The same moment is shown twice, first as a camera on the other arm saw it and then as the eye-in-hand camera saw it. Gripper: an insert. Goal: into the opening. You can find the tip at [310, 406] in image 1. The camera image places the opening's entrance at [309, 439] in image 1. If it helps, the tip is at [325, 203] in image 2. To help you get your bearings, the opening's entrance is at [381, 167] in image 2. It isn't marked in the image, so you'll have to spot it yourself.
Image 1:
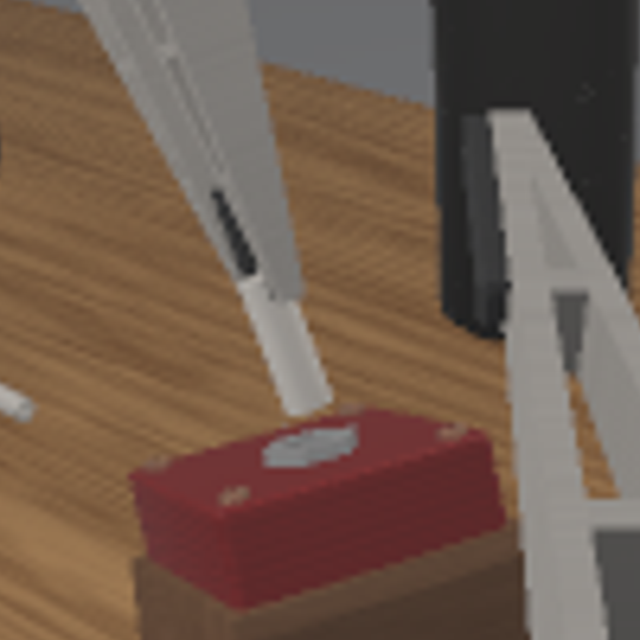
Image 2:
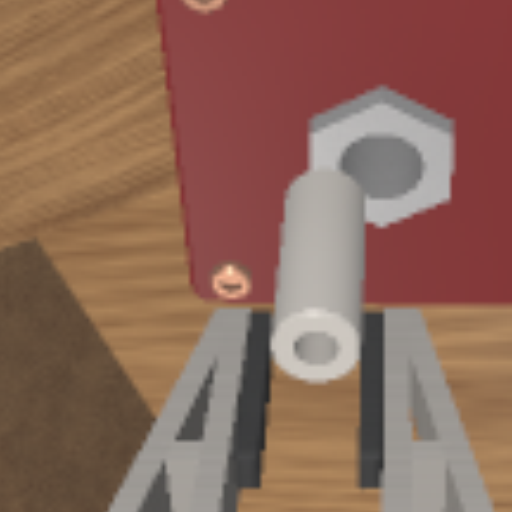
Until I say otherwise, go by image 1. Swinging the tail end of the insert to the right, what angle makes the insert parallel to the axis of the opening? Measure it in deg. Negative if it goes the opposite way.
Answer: 8
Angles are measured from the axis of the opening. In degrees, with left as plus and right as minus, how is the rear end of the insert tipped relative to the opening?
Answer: +8°
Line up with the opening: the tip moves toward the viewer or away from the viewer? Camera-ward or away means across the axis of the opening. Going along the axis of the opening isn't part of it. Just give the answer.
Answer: Away
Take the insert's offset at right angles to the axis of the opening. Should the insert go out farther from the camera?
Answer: Yes
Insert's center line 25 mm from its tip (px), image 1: [262, 281]
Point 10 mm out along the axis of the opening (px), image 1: [298, 388]
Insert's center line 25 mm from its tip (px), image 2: [316, 340]
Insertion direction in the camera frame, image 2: [0.01, -0.75, 0.67]
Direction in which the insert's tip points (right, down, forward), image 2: [0.00, -0.64, 0.77]
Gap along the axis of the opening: 7 mm
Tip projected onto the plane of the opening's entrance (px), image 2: [328, 161]
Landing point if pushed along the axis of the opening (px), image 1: [318, 444]
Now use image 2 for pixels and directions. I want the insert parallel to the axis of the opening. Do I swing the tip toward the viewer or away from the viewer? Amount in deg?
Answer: Toward, 9 degrees
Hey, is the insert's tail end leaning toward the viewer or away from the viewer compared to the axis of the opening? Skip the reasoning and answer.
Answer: Toward
